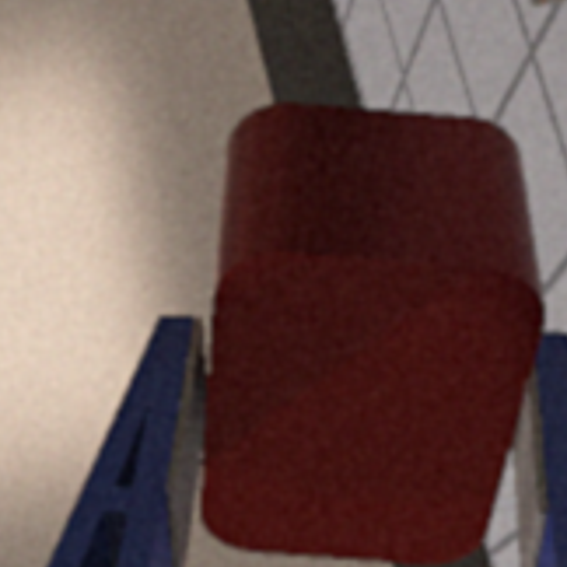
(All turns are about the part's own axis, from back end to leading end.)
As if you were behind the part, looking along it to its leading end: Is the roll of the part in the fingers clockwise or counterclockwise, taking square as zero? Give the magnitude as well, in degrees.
5° clockwise

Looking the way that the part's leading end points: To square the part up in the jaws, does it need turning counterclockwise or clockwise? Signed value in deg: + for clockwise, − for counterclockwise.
-5
